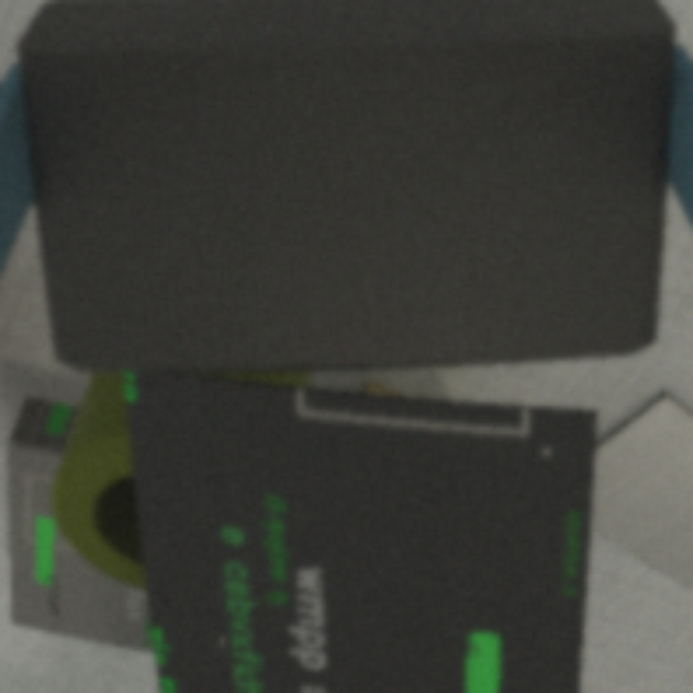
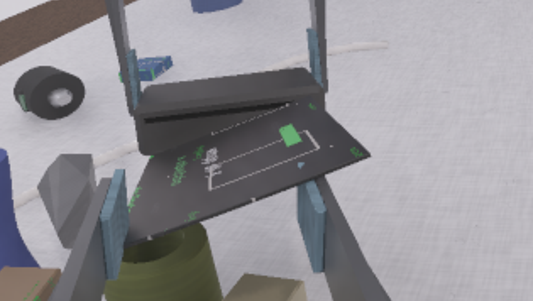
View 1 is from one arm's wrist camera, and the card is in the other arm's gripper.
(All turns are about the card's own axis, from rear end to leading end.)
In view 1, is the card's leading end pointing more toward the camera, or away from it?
Toward
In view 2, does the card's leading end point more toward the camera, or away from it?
Away
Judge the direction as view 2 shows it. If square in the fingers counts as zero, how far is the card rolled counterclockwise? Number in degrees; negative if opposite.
19
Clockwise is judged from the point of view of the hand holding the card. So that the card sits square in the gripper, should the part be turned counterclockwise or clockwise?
Clockwise
